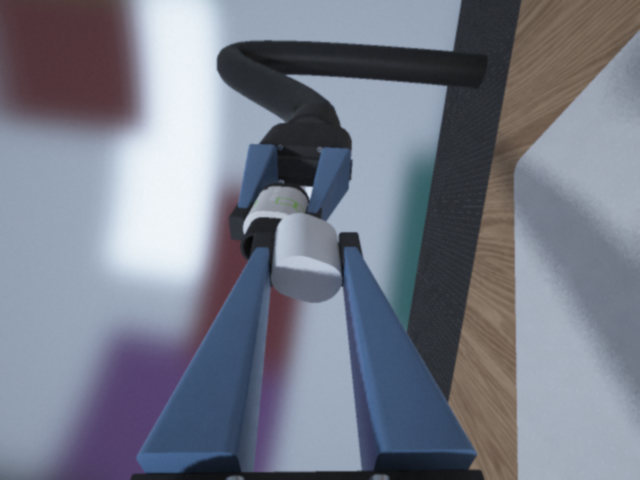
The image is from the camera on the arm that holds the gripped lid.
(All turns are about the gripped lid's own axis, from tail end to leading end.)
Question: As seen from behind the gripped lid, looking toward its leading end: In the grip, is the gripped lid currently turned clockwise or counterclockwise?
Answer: clockwise
